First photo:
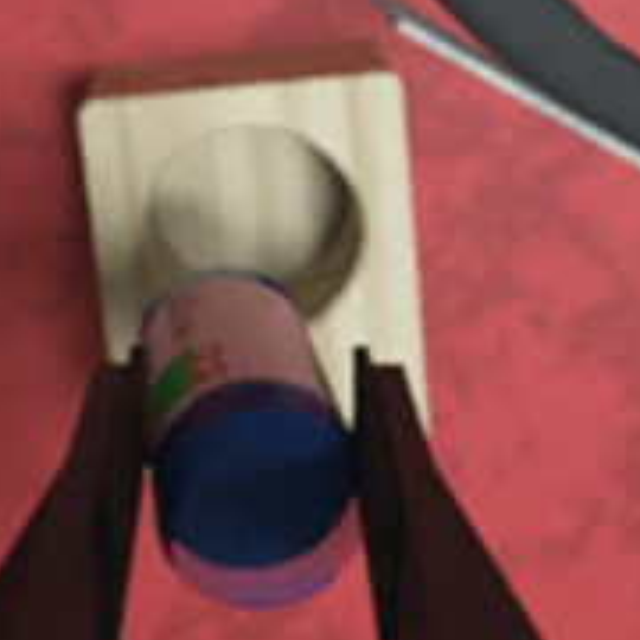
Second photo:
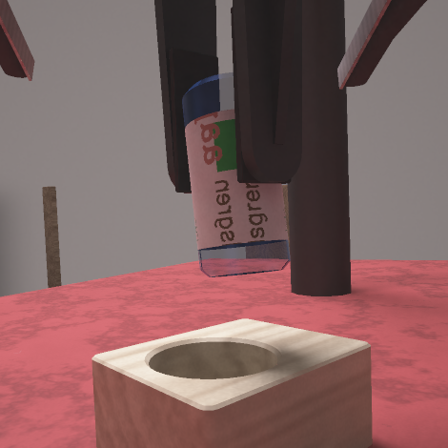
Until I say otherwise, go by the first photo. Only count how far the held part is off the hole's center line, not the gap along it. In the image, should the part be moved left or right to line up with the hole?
Right

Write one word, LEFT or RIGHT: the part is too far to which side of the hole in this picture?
LEFT

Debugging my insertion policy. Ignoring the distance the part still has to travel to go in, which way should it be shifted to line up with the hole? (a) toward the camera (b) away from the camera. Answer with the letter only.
a

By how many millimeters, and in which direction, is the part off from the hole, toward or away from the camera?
8 mm away from the camera

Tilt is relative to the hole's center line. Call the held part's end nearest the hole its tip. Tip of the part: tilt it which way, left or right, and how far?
7° to the right
